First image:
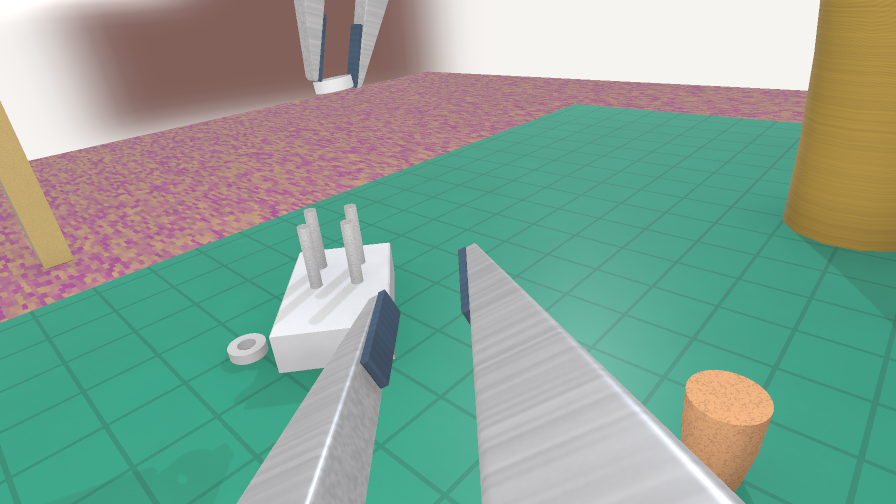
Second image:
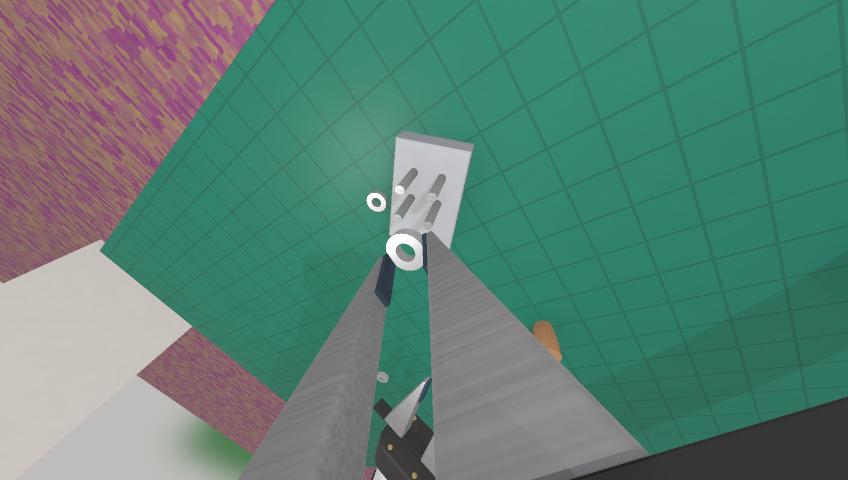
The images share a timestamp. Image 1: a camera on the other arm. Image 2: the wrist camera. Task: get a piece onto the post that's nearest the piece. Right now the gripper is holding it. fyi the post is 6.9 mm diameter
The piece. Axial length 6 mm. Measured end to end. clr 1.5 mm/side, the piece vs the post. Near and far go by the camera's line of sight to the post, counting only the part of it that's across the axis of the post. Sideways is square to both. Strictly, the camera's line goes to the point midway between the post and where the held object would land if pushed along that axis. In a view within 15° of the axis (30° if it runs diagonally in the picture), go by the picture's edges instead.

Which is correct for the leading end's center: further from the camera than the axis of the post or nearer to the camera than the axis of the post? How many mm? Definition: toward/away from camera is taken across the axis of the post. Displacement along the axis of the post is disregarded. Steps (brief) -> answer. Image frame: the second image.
The second image: leading end at (410, 246), post at (431, 197)
The first image: leading end at (335, 90), post at (349, 206)
Let g be the gap along the axis, d the offset away from the second image's camera, and s the offset to the right in the second image
s ≈ 1.5 mm
In the second image it looks 25.8 mm out along the axis: 0.46 g + 0.89 d - 0.01 s = 25.8
In the first image it looks 60.6 mm out along the axis: 0.94 g - 0.32 d - 0.14 s = 60.6
Solving: g = 63.4 mm, d = -3.8 mm
Answer: nearer, 3.8 mm
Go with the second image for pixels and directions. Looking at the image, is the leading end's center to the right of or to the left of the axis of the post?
right
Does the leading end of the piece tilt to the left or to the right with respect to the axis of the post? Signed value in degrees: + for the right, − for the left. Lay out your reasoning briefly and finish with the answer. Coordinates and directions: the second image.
Leading end at (410, 246)
10 mm back along its center line: (402, 257)
If it were straight, that would be at (404, 258)
The difference has a component of 2.5 px to the left
At about 2.19 px/mm, that's 2.5 / 2.19 = 1.1 mm
Its back end leans asin(1.1 / 10) = 6° that way, so its leading end points to the right
Answer: 6
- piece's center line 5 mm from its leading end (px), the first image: (332, 80)
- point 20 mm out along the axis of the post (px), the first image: (343, 172)
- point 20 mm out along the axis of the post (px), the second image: (425, 210)
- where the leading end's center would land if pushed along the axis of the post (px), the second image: (436, 193)
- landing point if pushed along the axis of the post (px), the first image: (354, 203)
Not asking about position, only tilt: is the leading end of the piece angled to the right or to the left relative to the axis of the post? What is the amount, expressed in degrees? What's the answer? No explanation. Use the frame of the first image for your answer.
right, 5 degrees
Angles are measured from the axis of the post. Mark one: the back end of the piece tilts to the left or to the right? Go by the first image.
left
